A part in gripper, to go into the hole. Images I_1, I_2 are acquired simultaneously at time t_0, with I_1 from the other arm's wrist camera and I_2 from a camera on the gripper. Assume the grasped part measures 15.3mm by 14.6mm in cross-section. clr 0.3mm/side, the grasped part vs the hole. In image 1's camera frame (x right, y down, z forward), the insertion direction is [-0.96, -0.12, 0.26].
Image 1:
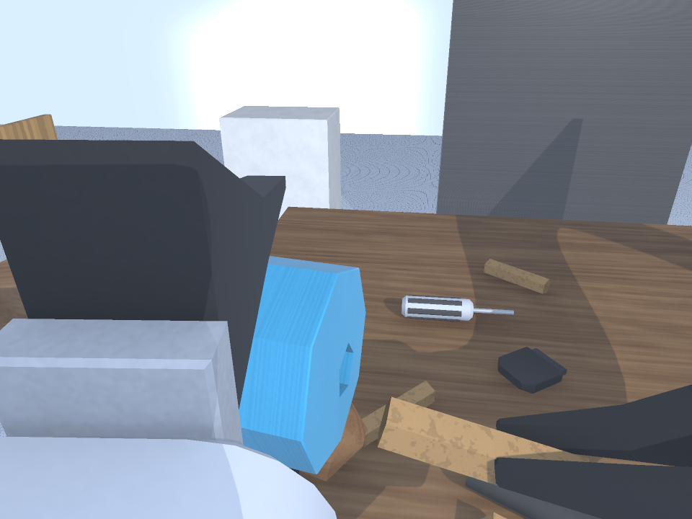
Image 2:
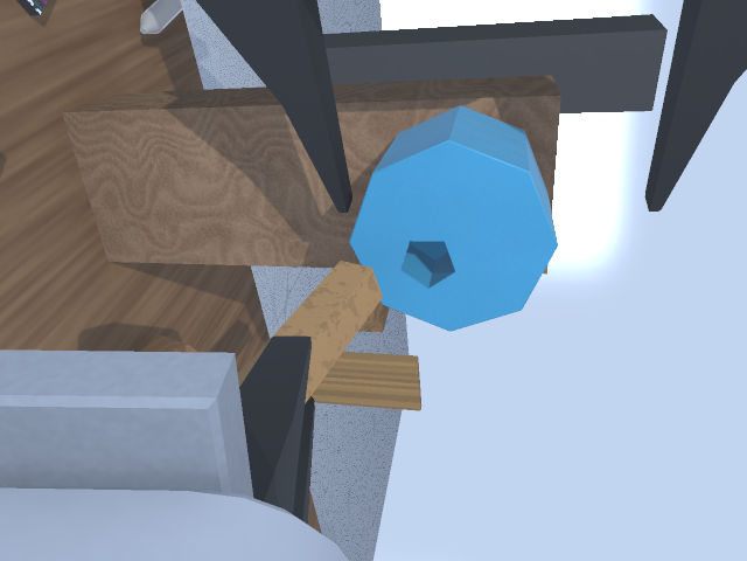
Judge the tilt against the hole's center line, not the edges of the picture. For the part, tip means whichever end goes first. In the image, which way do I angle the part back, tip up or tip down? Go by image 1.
Tip down
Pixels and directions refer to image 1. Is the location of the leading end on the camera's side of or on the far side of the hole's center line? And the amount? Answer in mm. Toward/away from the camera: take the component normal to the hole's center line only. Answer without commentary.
far side, 13.1 mm
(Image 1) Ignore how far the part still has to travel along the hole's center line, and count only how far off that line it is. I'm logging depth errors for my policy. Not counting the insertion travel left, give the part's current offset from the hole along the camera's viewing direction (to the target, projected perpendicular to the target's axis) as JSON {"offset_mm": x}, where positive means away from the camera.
{"offset_mm": 13.1}
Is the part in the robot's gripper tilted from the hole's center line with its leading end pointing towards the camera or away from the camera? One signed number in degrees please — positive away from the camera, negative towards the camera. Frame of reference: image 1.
-14
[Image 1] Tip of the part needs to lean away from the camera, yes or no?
Yes
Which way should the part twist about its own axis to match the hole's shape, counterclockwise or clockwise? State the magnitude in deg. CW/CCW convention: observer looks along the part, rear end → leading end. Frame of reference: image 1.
counterclockwise, 4°
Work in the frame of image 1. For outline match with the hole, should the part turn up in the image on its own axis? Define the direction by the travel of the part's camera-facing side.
no
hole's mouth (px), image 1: (346, 369)
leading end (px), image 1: (383, 420)
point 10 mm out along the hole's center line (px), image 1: (378, 375)
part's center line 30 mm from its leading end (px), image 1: (477, 450)
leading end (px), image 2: (357, 283)
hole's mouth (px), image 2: (427, 263)
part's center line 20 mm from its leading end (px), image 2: (322, 326)
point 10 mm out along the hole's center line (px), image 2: (423, 279)
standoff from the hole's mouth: 11.7 mm
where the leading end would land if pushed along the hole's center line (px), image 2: (366, 264)
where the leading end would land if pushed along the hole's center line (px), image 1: (347, 413)
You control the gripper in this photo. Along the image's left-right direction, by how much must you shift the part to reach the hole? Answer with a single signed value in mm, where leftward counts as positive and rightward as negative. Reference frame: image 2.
-16.5 mm
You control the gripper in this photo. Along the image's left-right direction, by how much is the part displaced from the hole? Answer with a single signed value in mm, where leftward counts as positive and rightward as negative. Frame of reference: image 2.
+16.5 mm
